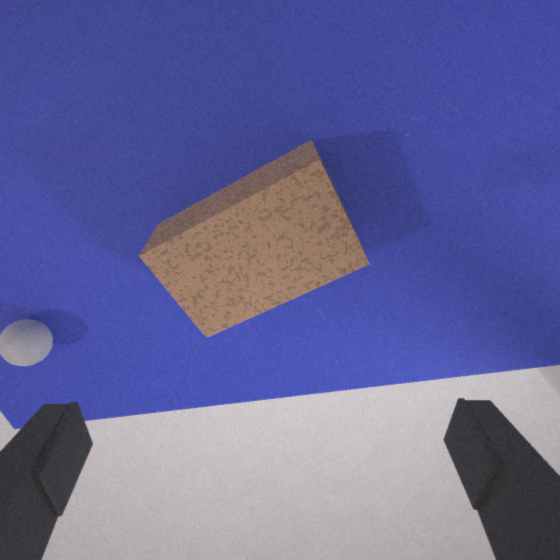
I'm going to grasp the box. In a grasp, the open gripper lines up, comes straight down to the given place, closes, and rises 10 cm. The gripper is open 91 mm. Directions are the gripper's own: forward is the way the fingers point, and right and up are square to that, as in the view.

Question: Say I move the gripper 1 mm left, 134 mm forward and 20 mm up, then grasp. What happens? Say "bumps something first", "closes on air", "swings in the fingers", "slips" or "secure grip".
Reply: slips
